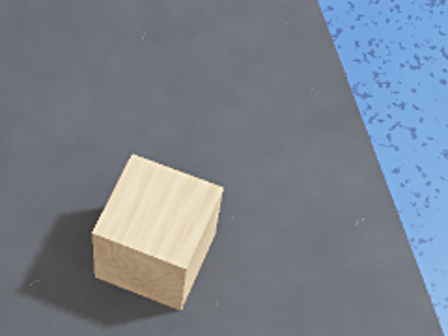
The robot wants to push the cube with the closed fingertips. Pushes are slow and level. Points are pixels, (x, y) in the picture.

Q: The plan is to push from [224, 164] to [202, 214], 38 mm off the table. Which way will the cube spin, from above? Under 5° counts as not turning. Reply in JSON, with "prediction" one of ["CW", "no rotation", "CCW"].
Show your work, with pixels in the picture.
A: In the picture, it goes mostly down.
The center of mass is at [157, 233]. Projected to the push's height, it's at [157, 224].
The push's line passes right of the center of mass.
Pushing down, right of the center of mass, turns it clockwise.
Answer: {"prediction": "CW"}
